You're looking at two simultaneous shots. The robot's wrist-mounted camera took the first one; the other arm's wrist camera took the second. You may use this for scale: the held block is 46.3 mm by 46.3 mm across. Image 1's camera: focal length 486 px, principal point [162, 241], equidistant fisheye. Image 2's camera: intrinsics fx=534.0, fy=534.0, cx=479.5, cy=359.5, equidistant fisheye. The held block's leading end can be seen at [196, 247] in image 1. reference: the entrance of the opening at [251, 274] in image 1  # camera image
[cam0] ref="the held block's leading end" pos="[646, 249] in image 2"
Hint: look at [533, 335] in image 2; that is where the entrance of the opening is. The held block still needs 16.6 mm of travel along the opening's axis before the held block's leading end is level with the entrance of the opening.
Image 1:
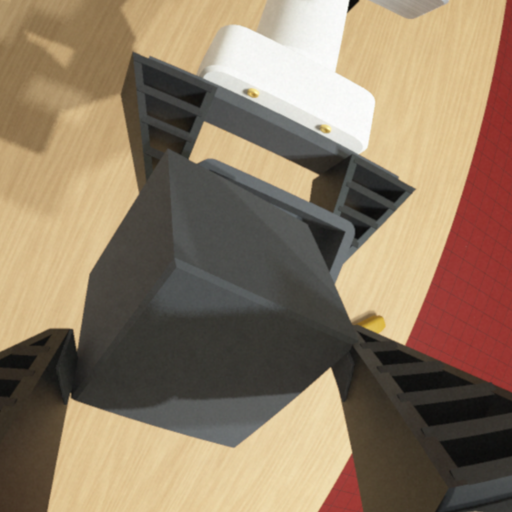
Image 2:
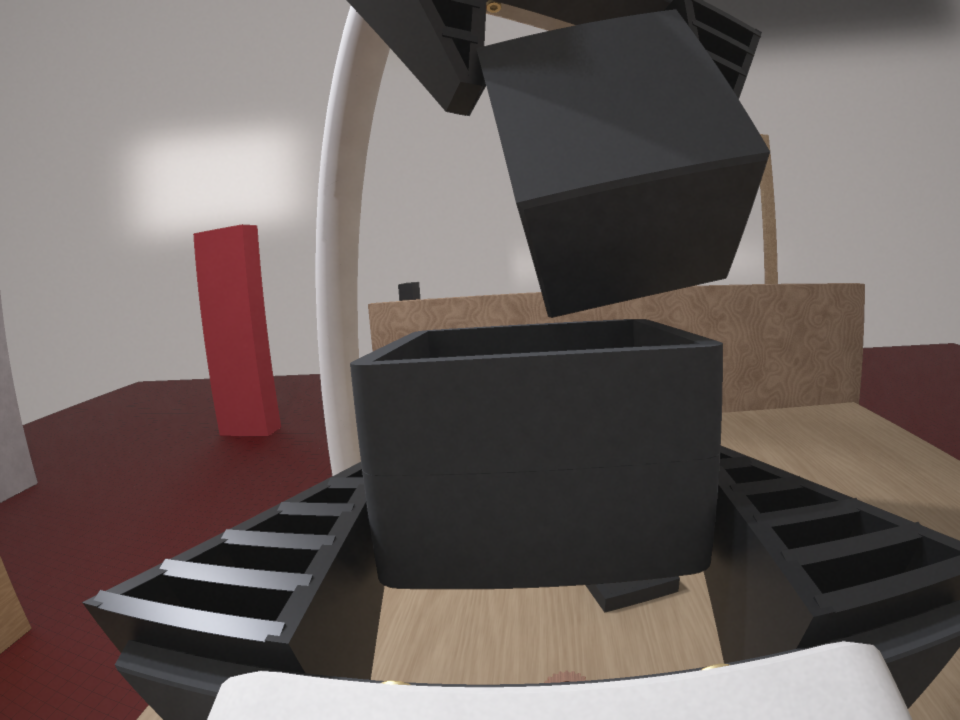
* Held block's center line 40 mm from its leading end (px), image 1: [208, 350]
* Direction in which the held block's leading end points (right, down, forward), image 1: [-0.02, -0.57, 0.82]
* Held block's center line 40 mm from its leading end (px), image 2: [594, 116]
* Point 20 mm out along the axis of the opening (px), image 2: [527, 237]
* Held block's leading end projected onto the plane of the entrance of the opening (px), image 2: [649, 330]
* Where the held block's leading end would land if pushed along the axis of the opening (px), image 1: [187, 243]
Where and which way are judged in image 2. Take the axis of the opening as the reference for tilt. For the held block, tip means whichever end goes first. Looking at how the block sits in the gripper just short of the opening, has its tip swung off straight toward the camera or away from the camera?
Its tip has swung 28.6° toward the camera.
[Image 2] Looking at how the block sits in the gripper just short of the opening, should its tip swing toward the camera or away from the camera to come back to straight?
Its tip should swing 28.6° away from the camera.
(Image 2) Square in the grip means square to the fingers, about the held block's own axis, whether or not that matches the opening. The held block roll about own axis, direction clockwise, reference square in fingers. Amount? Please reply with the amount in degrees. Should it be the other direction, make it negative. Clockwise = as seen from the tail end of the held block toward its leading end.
32.7
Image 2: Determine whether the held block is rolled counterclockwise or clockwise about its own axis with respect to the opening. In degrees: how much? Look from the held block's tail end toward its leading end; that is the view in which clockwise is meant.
Clockwise, 5.7 degrees
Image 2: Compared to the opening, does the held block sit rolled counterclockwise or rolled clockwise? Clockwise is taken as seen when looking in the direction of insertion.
Clockwise
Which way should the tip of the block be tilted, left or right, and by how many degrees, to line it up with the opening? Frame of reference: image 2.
Left, 11.0 degrees
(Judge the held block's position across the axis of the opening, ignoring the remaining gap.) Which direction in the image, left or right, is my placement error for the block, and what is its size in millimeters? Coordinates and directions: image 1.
Left, 21.5 mm
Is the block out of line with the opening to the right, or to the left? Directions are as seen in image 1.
left
